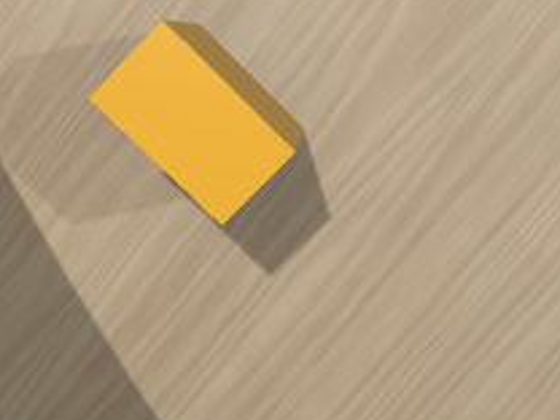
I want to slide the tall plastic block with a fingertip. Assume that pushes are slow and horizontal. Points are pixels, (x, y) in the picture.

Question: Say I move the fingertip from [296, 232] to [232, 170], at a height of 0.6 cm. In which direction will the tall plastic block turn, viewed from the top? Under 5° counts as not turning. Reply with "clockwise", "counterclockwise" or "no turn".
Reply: clockwise
